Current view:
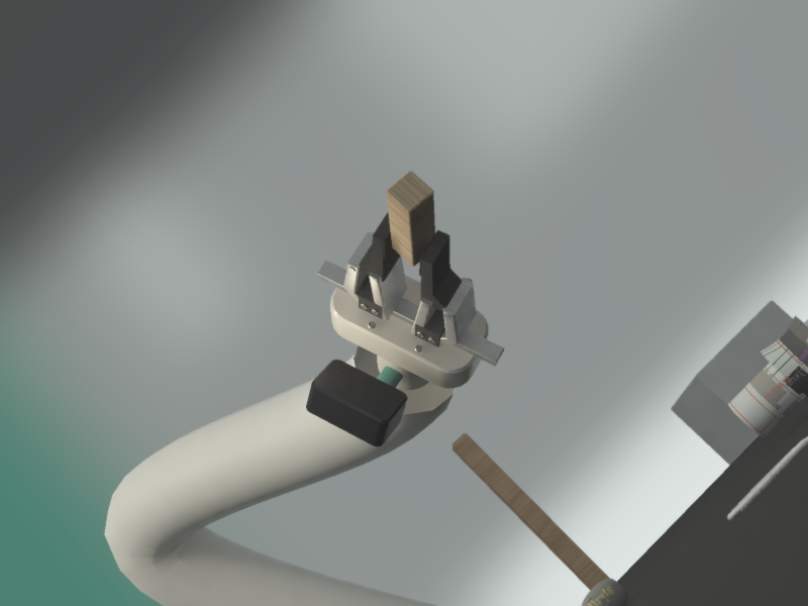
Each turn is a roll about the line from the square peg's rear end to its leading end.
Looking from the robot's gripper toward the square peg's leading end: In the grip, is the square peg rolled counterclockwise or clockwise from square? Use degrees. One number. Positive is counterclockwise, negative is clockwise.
18
